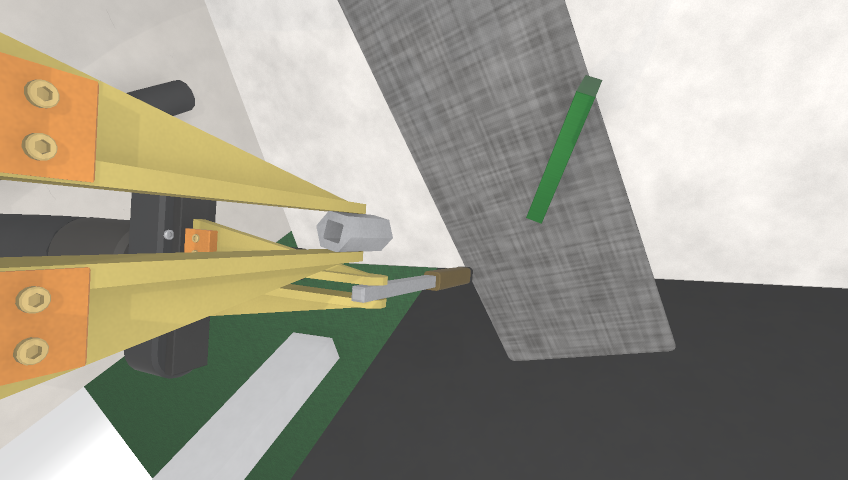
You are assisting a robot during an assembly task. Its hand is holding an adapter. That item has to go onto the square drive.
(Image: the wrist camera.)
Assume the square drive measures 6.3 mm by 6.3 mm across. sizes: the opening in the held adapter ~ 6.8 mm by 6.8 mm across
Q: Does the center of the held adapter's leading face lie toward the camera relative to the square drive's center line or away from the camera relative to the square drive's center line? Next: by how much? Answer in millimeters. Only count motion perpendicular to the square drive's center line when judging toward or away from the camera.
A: 13 mm toward
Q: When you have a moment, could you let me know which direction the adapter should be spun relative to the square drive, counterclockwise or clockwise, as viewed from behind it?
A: Counterclockwise
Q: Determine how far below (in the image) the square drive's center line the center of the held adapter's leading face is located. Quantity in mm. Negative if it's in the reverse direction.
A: -24
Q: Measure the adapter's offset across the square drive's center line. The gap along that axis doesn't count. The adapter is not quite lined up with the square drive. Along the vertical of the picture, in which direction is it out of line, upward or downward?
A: Upward
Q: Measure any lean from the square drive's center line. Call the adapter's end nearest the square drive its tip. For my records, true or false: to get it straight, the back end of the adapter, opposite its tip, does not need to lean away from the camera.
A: False
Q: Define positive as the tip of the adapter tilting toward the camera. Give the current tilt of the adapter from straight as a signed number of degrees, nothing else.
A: -2
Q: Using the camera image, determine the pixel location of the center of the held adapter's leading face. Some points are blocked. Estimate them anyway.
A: x=377, y=232
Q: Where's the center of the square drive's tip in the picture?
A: x=356, y=294
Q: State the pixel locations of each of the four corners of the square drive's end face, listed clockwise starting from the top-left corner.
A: x=351, y=287, x=362, y=288, x=361, y=301, x=351, y=300
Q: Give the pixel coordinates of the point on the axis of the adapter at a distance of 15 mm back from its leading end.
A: x=357, y=232
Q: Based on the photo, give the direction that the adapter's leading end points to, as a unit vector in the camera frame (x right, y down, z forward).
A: [0.41, 0.00, 0.91]
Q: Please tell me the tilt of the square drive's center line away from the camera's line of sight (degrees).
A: 35
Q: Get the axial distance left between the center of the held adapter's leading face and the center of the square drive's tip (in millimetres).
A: 1
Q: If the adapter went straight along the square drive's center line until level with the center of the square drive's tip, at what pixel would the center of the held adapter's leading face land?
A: x=379, y=232
